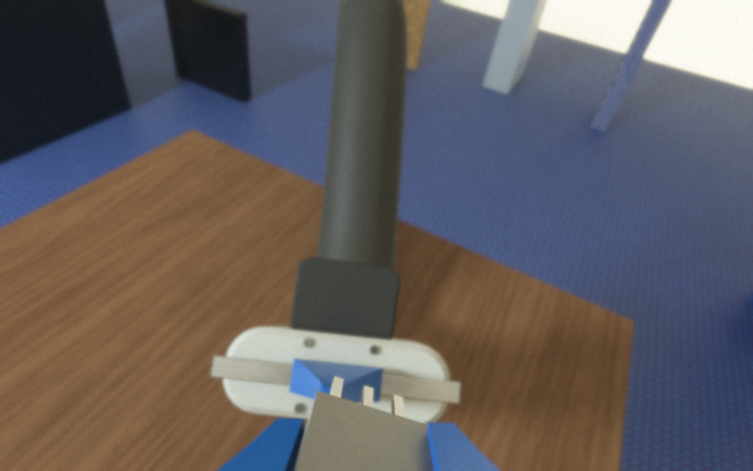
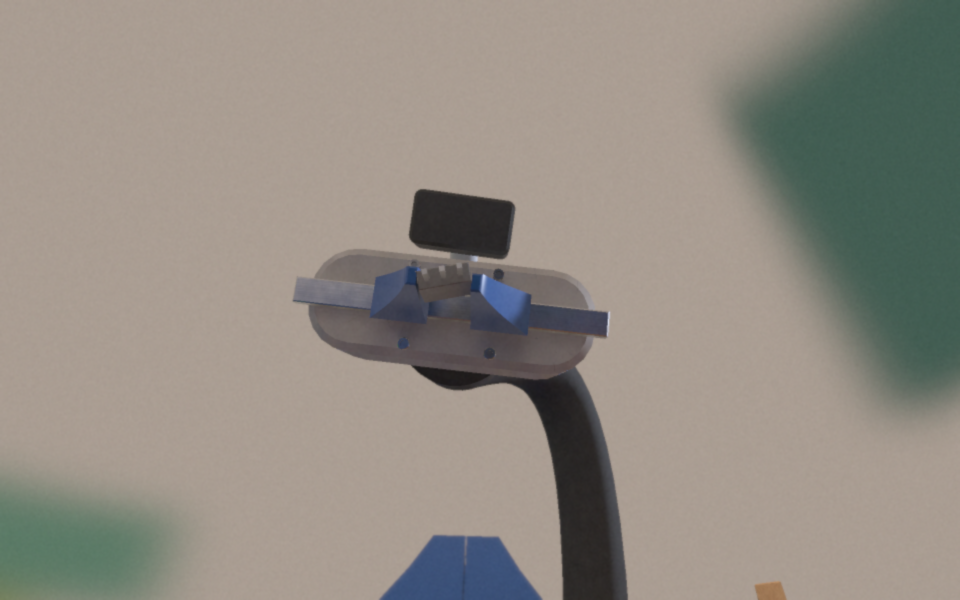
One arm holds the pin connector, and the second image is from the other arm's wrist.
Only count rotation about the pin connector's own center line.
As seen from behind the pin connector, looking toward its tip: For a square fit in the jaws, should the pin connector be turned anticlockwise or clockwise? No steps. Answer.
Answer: Anticlockwise
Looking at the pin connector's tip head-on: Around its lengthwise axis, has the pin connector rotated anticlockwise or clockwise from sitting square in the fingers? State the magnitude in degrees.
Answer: Anticlockwise, 16.8°
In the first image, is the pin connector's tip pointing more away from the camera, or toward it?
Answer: Away
